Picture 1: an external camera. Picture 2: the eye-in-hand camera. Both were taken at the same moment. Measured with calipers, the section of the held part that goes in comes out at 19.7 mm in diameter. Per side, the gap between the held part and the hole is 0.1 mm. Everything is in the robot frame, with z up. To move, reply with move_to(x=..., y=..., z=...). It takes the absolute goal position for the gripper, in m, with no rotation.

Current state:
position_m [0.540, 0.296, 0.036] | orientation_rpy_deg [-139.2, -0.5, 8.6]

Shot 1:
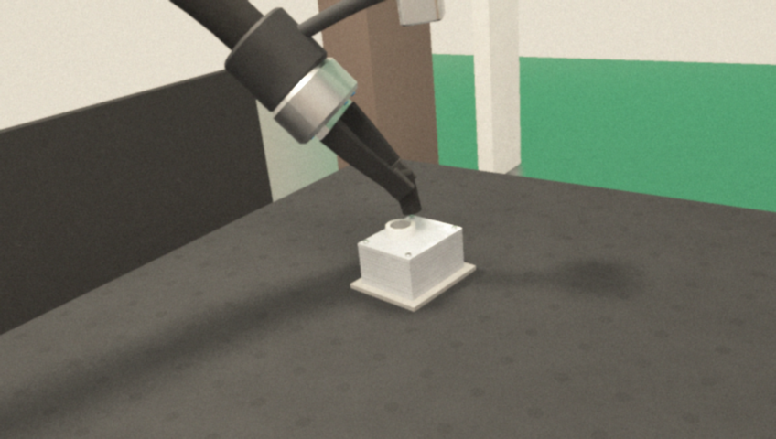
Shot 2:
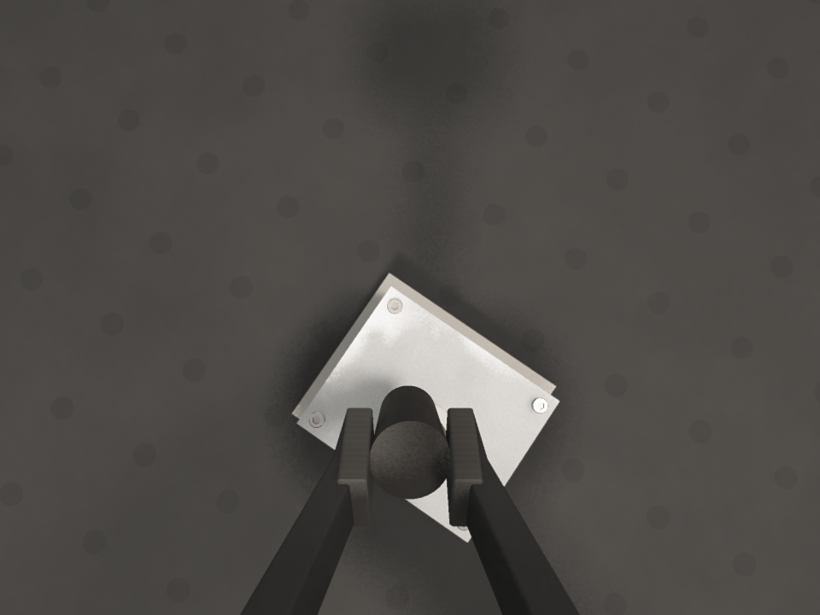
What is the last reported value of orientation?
[-139.2, -0.5, 8.6]
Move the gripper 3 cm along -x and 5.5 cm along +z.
move_to(x=0.510, y=0.296, z=0.091)
